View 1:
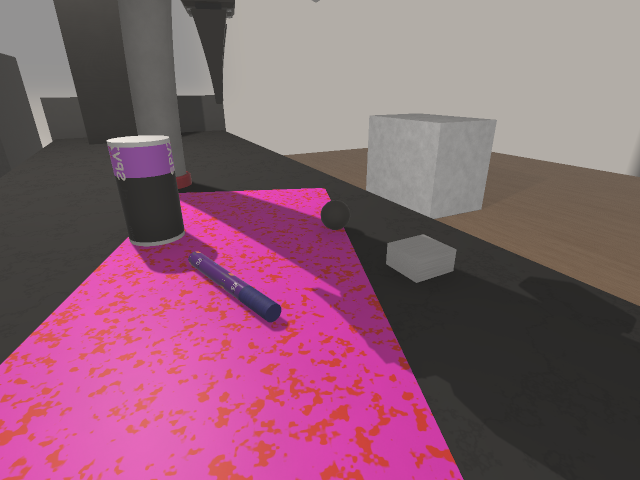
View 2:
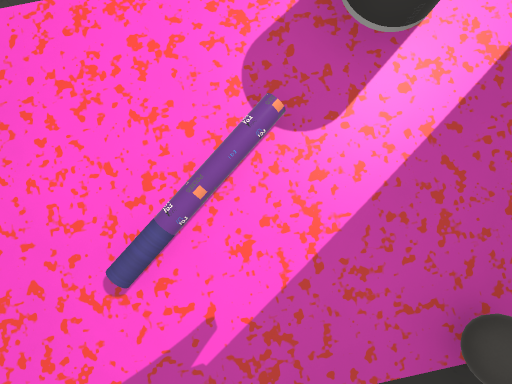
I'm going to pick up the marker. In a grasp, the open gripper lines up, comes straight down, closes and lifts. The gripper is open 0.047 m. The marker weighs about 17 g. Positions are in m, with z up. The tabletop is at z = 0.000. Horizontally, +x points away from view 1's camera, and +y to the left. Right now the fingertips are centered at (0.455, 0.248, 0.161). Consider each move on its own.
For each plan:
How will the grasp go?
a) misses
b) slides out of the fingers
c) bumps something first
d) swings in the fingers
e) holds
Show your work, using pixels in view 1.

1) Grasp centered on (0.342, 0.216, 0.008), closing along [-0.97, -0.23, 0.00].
Open fingertips: (241, 265) and (242, 288)
Their height above the table: 0.008 m
Way in: a finger hits the marker at (239, 281).
Answer: c

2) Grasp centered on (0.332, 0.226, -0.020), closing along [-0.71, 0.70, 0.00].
Open fingertips: (210, 317) and (252, 298)
Their height above the table: -0.020 m
Way in: a finger hits the table at (206, 301).
Answer: c

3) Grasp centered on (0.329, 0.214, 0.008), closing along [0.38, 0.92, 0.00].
Open fingertips: (220, 279) and (263, 288)
Their height above the table: 0.008 m
Way in: a finger hits the marker at (221, 270).
Answer: c

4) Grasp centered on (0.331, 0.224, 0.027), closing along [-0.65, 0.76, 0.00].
Open fingertips: (203, 272) and (250, 256)
Their height above the table: 0.027 m
Way in: clear.
Between the pads: nothing. They close 0.011 m short of it.
Answer: a

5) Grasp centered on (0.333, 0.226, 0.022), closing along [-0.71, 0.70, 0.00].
Open fingertips: (203, 278) and (248, 261)
Their height above the table: 0.022 m
Way in: clear.
Between the pads: nothing. They close 0.005 m short of it.
Answer: a
